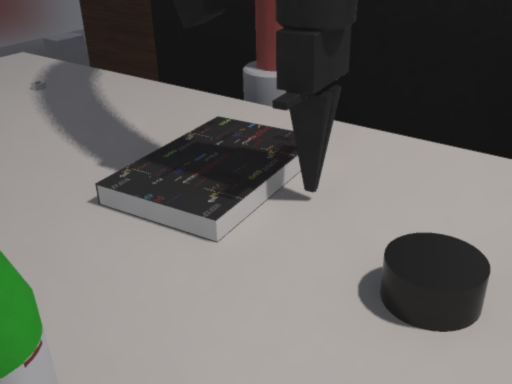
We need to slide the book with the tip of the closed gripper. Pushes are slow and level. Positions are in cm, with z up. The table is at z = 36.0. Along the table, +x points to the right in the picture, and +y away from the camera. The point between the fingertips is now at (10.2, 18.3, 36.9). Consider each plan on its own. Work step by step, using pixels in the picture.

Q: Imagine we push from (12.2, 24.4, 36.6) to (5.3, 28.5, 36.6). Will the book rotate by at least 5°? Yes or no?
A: Center of mass: (217, 167)
Path: (326, 162) to (252, 146)
Looking along the push, its line passes 6.5 cm right of the center of mass.
Pushing on the right turns it counterclockwise.
Answer: Yes

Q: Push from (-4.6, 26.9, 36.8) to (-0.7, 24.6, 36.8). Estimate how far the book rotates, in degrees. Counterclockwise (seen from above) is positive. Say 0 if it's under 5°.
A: Center of mass: (217, 167)
Path: (152, 152) to (189, 161)
Looking along the push, its line passes 0.1 cm left of the center of mass.
That leaves almost no lever to turn it.
Answer: 0

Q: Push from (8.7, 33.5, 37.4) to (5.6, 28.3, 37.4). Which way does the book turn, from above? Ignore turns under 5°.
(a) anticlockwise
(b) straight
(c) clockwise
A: Center of mass: (217, 167)
Path: (284, 120) to (255, 139)
Looking along the push, its line passes 0.2 cm left of the center of mass.
That leaves almost no lever to turn it.
Answer: b

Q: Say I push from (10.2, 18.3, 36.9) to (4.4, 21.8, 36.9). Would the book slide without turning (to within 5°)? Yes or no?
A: Center of mass: (217, 167)
Path: (310, 190) to (242, 173)
Looking along the push, its line passes 0.3 cm right of the center of mass.
That leaves almost no lever to turn it.
Answer: Yes

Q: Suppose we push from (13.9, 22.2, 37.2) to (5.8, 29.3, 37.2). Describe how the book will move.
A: Center of mass: (217, 167)
Path: (348, 166) to (257, 138)
Looking along the push, its line passes 7.3 cm right of the center of mass.
Pushing on the right turns it counterclockwise.
Answer: It slides, and turns counterclockwise by about 30° (seen from above).

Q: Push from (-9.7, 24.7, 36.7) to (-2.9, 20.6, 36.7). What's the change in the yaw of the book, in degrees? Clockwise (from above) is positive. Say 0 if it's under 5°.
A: Center of mass: (217, 167)
Path: (94, 164) to (159, 182)
Looking along the push, its line passes 4.4 cm right of the center of mass.
Pushing on the right turns it counterclockwise.
Answer: -13
